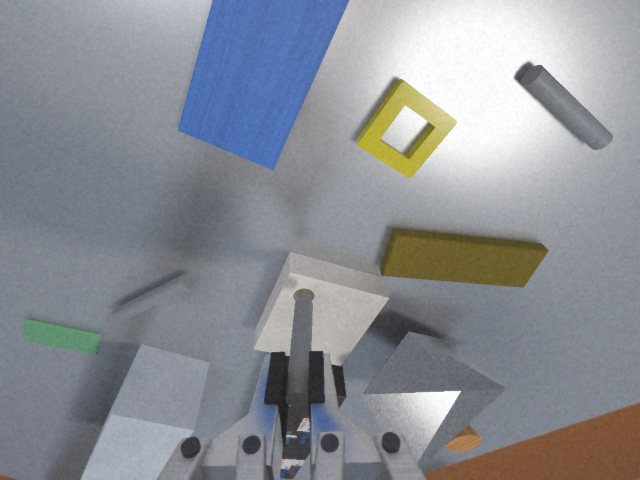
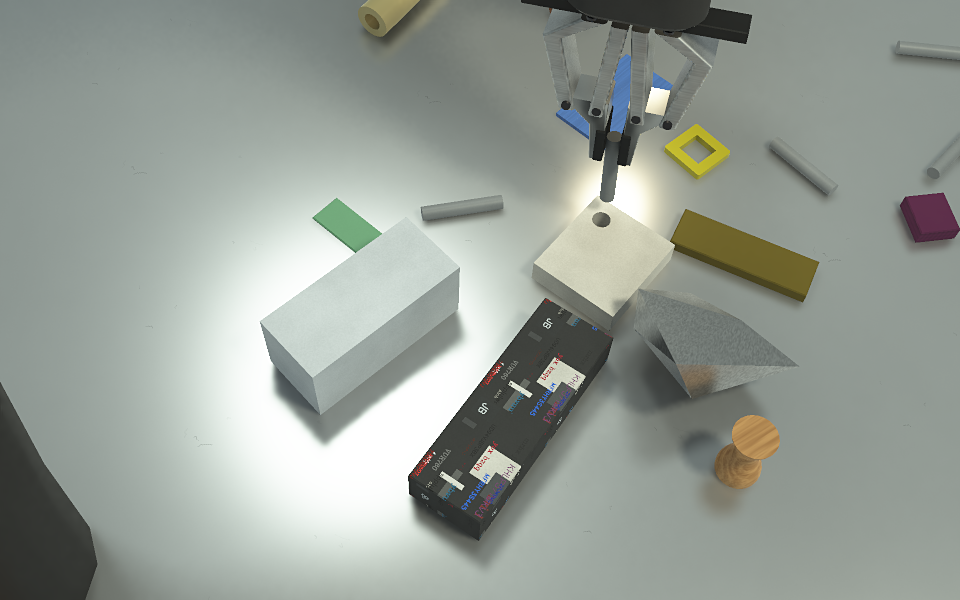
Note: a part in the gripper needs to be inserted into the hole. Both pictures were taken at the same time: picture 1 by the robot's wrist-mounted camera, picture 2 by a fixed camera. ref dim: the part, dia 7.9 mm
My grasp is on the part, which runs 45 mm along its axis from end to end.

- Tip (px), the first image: (303, 304)
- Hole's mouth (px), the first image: (303, 296)
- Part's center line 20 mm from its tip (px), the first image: (301, 340)
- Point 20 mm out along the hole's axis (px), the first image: (304, 330)
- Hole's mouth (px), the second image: (601, 219)
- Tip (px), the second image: (607, 197)
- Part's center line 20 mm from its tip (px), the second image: (610, 171)
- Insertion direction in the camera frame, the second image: [-0.04, 0.51, 0.86]
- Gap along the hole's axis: 11.8 mm
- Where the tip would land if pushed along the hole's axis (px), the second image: (604, 210)
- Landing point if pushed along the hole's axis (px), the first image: (303, 285)
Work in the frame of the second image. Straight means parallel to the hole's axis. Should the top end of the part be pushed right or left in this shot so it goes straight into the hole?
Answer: Right.
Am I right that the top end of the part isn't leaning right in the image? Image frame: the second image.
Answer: Yes
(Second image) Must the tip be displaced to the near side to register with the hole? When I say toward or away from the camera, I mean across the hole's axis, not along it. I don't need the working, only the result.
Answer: Yes
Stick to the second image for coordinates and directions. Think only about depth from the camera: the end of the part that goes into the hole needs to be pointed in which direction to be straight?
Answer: Away from the camera
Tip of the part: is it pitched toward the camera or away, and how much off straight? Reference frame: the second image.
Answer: Toward, 5°
